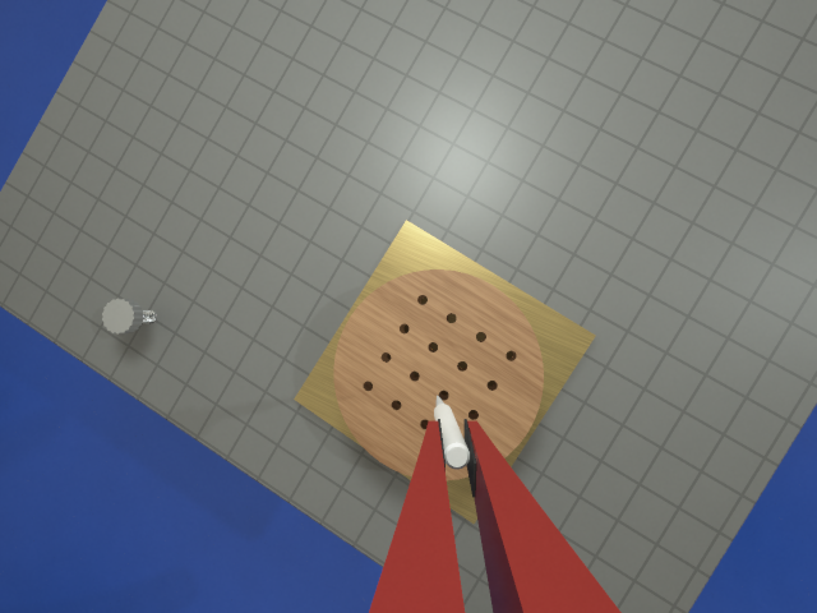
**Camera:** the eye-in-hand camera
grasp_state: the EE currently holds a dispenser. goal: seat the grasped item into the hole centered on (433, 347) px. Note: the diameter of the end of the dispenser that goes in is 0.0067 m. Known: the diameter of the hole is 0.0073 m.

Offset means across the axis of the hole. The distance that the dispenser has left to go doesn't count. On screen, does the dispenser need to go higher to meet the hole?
Yes
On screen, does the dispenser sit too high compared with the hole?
No
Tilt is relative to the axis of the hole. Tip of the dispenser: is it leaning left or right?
Left.
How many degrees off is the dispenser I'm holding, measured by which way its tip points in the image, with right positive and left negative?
-6.7°
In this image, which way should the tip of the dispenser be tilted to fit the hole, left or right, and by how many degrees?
Right, 6.7 degrees
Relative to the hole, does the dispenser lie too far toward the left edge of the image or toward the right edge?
It lies too far toward the right edge.
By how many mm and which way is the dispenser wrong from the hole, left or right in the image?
7 mm right
